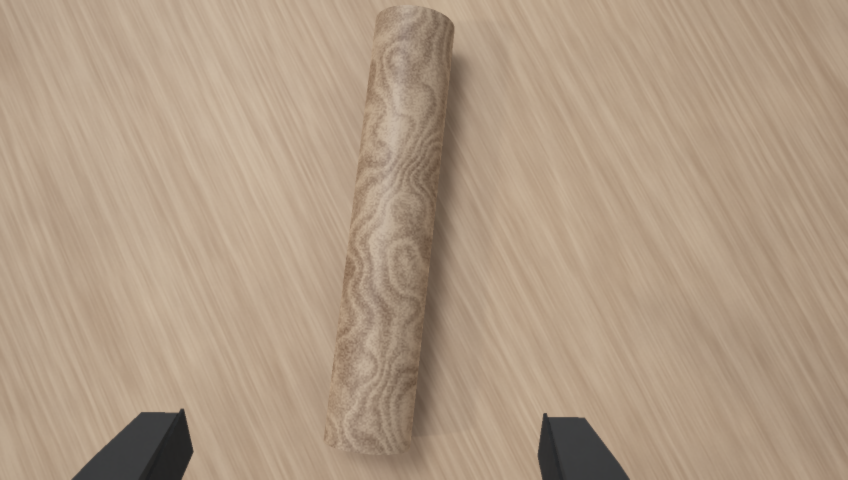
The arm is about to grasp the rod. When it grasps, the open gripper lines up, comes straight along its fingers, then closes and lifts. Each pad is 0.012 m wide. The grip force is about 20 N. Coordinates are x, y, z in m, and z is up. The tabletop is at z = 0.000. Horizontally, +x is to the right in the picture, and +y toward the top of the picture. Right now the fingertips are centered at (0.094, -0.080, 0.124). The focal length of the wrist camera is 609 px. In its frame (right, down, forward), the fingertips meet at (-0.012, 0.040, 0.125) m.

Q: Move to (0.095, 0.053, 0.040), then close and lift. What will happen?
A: The fingers miss it, and close on air.

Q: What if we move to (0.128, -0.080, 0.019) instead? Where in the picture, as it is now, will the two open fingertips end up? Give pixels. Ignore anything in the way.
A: (384, 378) and (575, 380)

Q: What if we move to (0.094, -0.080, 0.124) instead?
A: (189, 431) and (540, 435)
